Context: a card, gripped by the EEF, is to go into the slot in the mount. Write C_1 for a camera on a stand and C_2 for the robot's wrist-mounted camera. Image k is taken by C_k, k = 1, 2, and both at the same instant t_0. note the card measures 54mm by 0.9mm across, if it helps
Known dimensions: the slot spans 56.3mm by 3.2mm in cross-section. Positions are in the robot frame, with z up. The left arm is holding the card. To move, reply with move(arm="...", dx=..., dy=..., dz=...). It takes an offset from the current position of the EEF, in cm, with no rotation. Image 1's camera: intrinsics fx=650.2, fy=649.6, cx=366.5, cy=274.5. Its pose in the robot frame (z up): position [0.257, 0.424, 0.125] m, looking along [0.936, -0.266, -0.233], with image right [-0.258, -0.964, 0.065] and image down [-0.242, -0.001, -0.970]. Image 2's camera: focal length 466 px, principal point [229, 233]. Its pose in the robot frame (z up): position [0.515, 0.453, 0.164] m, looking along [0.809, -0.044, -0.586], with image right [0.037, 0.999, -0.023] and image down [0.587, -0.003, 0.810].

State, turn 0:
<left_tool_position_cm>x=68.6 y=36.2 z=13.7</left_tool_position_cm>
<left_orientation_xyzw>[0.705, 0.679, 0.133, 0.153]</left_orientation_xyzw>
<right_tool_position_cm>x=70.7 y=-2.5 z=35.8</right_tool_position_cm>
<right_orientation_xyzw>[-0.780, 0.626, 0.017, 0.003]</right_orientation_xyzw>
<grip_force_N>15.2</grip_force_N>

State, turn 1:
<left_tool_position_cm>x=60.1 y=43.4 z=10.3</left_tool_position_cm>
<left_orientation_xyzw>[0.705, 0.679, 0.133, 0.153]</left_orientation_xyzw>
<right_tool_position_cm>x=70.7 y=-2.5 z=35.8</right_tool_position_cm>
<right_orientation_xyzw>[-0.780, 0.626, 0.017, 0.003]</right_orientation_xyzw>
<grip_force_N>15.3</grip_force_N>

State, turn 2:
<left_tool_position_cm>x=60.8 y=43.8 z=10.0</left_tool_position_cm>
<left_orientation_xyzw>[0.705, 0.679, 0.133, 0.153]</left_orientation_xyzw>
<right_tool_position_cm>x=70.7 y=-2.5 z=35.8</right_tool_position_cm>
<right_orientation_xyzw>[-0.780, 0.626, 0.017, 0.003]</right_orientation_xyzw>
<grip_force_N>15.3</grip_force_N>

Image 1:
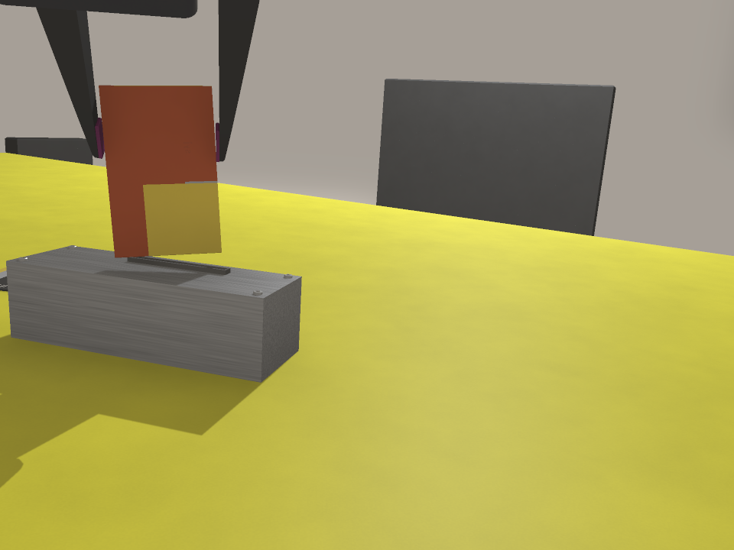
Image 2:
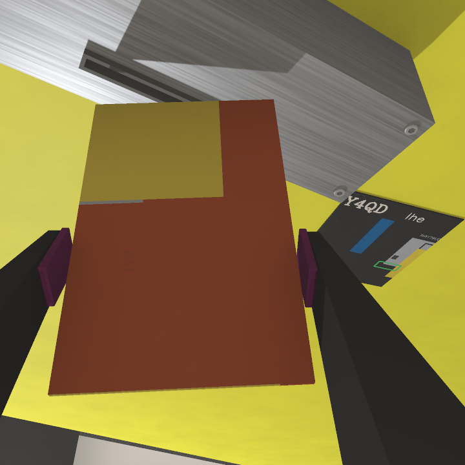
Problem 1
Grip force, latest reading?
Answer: 15.3 N
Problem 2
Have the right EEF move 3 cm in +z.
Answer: move(arm="right", dx=0.0, dy=0.0, dz=3.0)
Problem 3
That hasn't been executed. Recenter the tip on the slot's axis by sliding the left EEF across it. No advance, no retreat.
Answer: move(arm="left", dx=0.3, dy=-0.4, dz=0.0)
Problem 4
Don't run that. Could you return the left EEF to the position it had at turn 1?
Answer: move(arm="left", dx=-0.7, dy=-0.4, dz=0.3)
